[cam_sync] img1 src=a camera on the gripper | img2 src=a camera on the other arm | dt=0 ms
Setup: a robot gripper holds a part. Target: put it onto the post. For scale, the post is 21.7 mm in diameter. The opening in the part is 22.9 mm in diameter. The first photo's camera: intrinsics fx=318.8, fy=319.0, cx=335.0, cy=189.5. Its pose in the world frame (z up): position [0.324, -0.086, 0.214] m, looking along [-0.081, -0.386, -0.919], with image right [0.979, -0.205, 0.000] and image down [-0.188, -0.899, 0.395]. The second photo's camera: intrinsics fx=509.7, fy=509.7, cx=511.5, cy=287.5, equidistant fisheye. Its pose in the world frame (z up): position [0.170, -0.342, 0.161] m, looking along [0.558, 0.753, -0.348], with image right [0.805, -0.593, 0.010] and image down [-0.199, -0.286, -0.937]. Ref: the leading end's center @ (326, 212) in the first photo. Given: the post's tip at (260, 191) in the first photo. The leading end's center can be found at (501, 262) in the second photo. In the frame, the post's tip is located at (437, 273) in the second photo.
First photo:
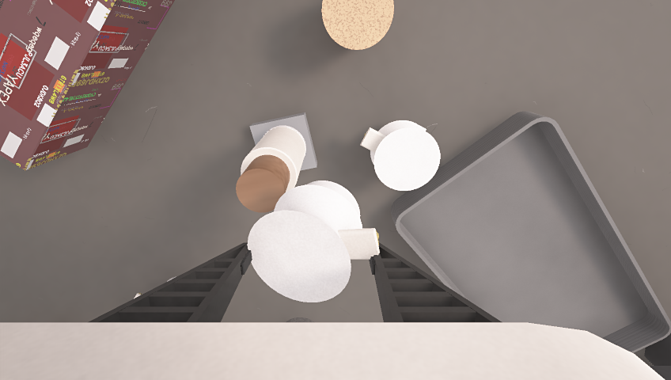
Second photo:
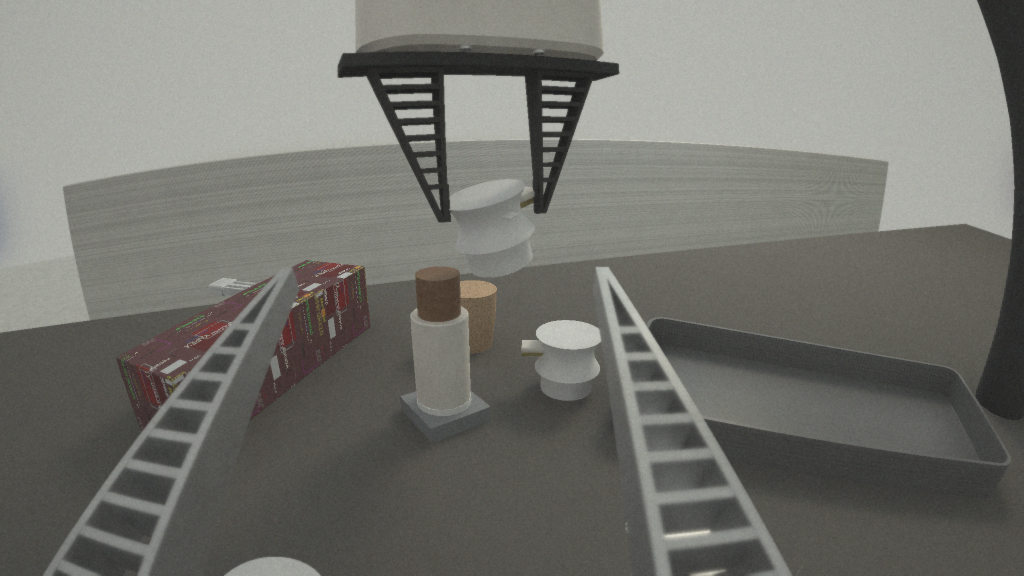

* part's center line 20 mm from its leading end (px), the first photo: (312, 235)
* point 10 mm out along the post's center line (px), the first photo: (254, 200)
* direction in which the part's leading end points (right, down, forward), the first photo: [0.26, -0.40, 0.88]
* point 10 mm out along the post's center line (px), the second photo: (436, 253)
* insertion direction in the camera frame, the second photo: [-0.01, 0.94, 0.35]
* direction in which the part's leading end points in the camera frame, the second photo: [0.22, 0.86, 0.46]
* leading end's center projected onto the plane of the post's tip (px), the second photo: (501, 270)
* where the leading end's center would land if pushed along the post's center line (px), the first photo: (326, 207)

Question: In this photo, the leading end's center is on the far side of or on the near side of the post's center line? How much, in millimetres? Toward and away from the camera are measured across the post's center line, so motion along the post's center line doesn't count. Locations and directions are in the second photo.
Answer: 2.3 mm to the far side

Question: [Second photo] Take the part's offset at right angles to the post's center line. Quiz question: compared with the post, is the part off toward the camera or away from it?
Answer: Away from it

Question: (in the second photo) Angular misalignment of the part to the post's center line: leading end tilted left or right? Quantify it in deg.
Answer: 14° right

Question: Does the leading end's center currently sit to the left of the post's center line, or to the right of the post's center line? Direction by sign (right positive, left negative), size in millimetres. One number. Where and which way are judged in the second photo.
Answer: +31.1

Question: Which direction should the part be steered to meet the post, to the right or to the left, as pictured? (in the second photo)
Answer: It should be steered to the left.

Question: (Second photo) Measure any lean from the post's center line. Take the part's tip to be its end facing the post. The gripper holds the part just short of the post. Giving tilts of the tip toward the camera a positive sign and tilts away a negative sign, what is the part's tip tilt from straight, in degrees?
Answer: -7°

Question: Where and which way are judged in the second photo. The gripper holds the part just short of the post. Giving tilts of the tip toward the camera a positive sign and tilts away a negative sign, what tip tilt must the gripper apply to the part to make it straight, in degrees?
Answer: +7°
